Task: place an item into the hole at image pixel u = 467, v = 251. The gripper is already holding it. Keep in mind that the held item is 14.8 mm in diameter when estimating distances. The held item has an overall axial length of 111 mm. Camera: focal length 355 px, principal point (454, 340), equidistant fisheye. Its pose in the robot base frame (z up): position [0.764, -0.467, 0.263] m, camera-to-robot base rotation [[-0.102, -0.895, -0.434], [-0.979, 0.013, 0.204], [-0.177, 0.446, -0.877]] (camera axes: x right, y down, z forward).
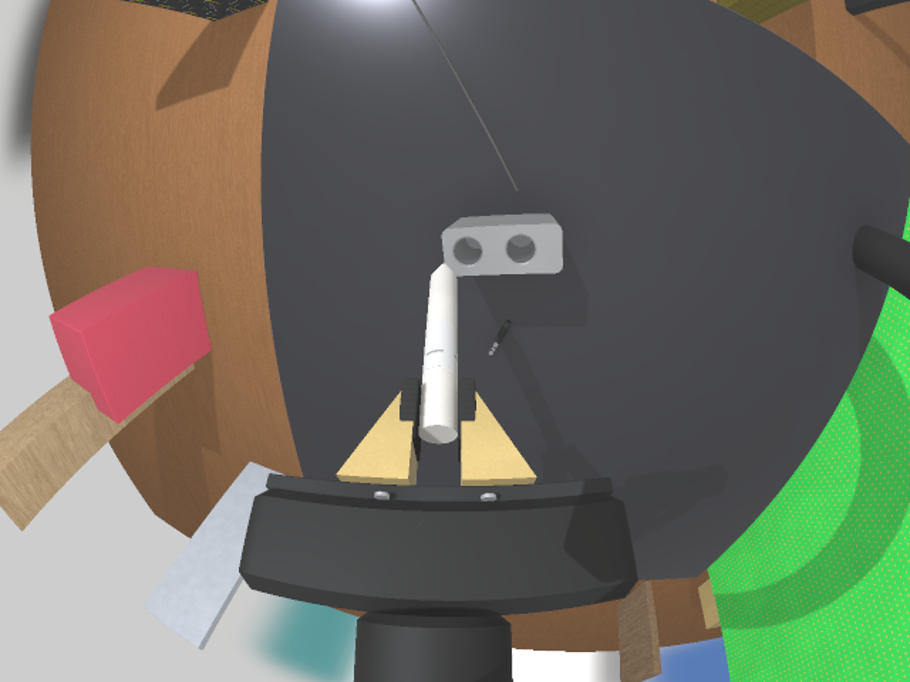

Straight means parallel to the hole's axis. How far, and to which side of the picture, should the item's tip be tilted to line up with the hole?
9.6° to the right

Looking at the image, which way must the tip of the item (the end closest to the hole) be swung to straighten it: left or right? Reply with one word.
right

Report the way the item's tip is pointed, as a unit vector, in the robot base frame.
[0.34, 0.13, -0.93]

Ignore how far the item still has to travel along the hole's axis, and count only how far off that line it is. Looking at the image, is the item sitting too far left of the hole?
Yes

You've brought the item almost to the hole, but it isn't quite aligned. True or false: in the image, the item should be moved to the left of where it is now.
False

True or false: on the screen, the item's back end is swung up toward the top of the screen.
False

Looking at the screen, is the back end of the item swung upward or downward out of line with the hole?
downward

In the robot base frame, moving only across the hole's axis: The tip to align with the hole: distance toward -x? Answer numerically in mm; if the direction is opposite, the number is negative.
-6

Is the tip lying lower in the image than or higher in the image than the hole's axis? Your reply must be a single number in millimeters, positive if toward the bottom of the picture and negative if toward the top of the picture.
8

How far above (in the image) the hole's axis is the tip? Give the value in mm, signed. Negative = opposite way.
-8

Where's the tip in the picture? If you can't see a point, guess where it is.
(444, 266)

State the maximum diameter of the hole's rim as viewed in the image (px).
28 px

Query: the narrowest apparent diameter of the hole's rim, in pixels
27 px

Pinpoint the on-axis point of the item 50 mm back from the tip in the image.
(441, 323)

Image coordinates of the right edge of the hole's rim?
(481, 252)

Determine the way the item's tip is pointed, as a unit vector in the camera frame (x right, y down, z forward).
[0.00, -0.72, 0.69]

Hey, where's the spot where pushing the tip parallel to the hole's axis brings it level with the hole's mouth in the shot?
(446, 263)

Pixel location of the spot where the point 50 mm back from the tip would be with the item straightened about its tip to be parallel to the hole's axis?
(422, 293)

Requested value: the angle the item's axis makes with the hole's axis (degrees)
21.6°
